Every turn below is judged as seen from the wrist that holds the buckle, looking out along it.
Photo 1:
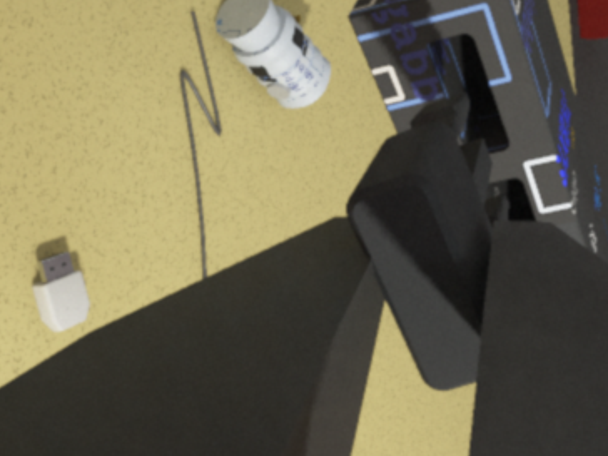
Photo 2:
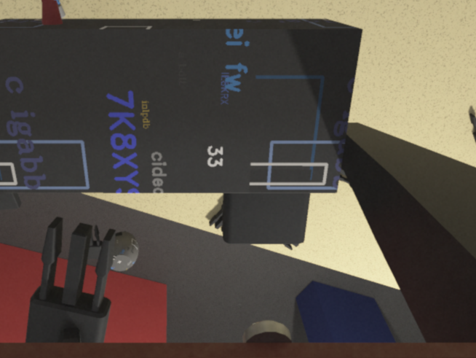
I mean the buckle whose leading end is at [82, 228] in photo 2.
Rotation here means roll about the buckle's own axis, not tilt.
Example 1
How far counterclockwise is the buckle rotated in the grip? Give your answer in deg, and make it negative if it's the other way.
21
